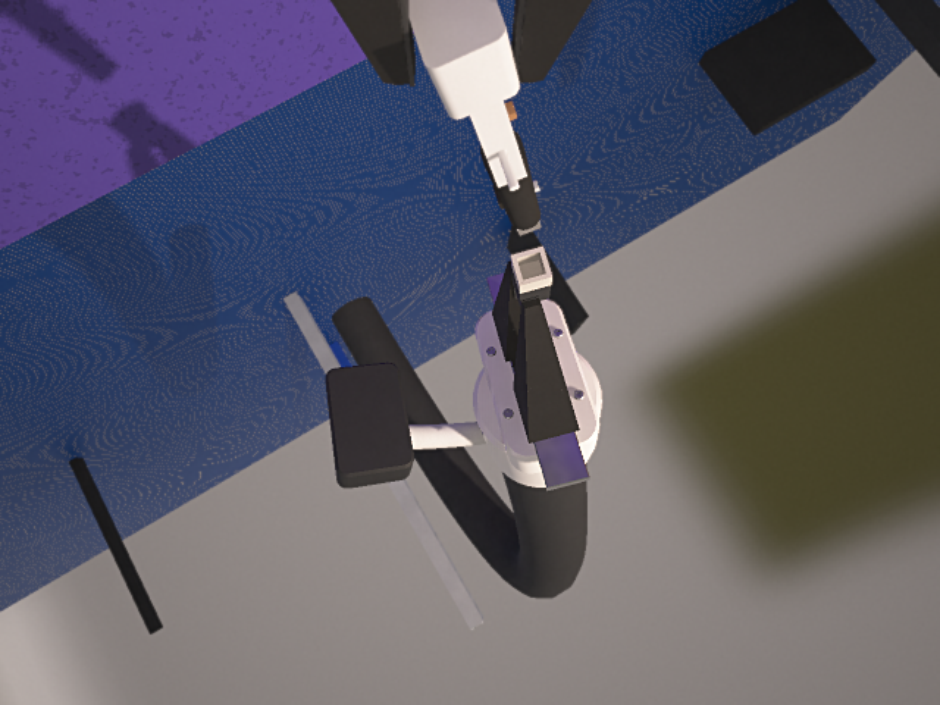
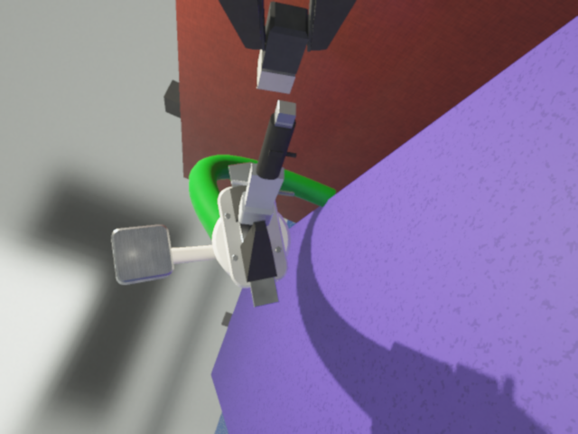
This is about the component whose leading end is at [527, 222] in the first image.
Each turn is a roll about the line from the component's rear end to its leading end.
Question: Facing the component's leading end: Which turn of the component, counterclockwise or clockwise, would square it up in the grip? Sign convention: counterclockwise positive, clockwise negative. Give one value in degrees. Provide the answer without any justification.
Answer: 16

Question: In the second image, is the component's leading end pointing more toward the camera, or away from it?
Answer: toward

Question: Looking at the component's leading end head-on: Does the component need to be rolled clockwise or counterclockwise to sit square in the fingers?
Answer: counterclockwise

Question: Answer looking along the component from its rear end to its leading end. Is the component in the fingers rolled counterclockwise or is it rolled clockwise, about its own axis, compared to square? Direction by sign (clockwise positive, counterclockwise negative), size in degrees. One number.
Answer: -16

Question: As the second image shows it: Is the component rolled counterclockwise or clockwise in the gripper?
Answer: clockwise
